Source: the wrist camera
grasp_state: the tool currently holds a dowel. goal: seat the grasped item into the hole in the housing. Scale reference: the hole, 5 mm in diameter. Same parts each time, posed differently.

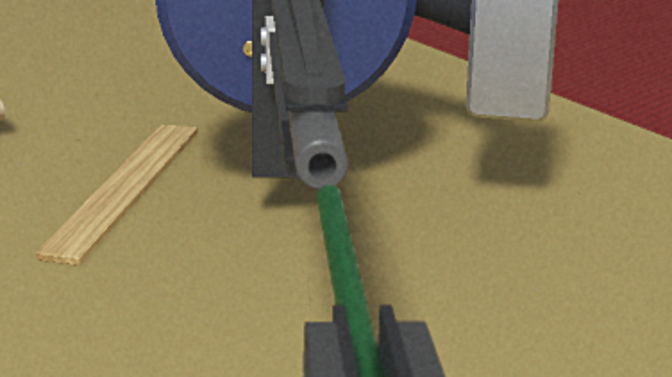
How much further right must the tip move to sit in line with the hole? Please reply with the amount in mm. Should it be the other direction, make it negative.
0.0

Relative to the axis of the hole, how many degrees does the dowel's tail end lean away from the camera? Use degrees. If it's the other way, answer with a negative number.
0

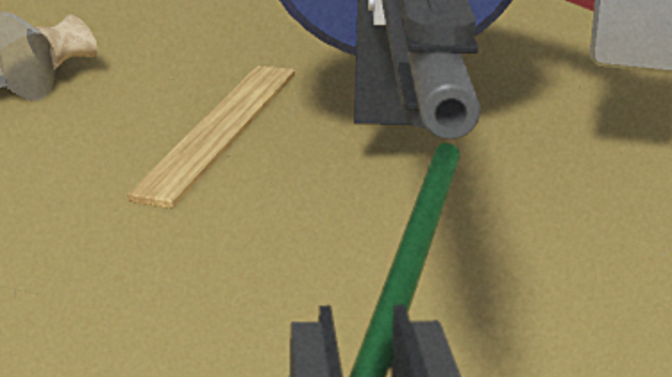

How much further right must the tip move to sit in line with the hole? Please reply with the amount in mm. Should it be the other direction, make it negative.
+2.1

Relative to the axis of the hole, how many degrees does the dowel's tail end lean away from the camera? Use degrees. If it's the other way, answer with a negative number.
+3

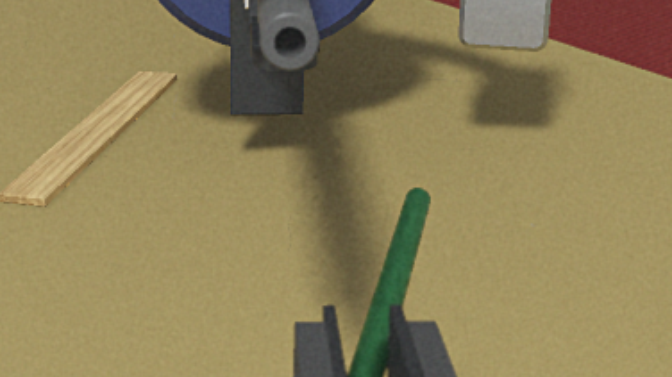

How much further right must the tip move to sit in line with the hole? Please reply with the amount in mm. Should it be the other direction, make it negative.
-11.4

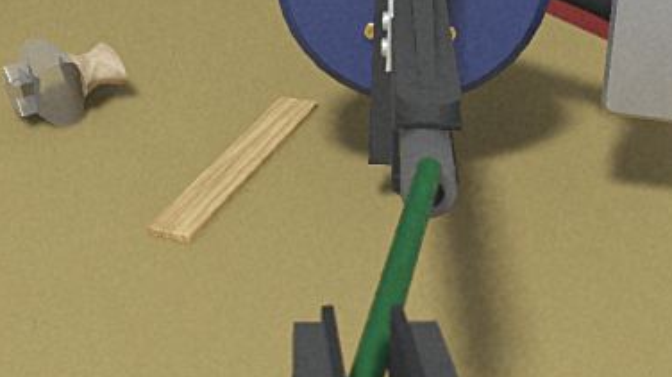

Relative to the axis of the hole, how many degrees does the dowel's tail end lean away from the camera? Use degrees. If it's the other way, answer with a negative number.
+3

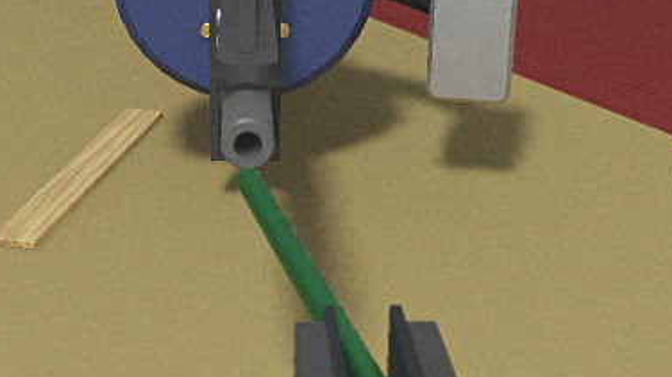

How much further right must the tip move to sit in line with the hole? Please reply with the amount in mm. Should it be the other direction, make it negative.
+0.2

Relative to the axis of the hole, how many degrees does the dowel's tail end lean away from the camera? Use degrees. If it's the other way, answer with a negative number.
+5

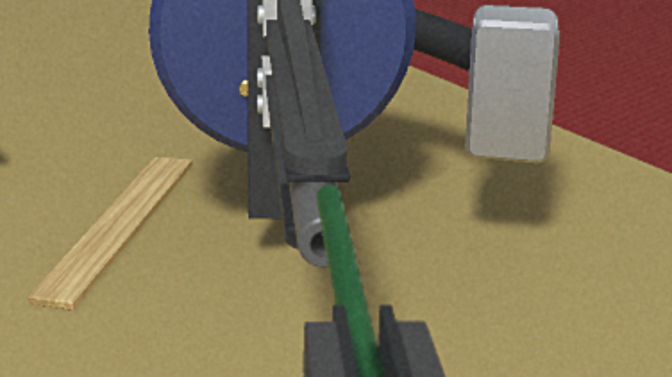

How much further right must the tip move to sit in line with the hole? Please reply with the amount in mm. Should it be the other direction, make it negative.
-2.3

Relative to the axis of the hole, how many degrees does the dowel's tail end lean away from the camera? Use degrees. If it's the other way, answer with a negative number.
0

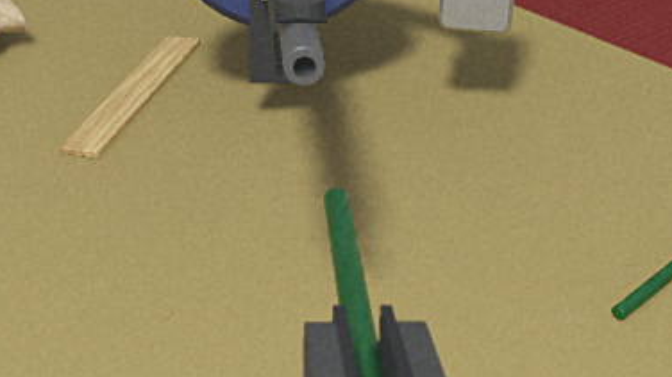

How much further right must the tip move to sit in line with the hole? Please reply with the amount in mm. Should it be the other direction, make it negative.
-1.5

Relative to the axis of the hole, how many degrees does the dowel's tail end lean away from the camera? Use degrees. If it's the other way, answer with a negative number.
-6

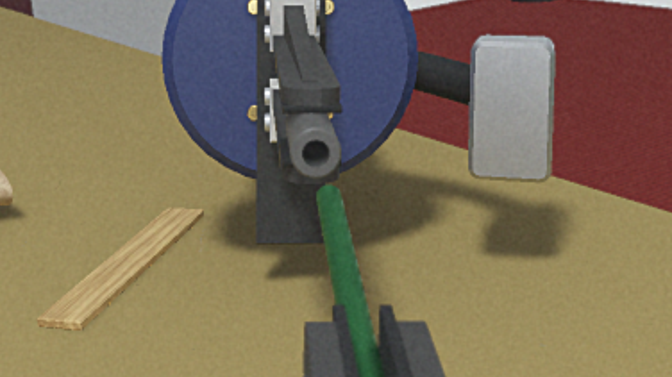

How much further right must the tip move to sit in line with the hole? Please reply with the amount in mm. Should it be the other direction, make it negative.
-1.1

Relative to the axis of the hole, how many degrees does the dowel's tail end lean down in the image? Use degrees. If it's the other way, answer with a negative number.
+9
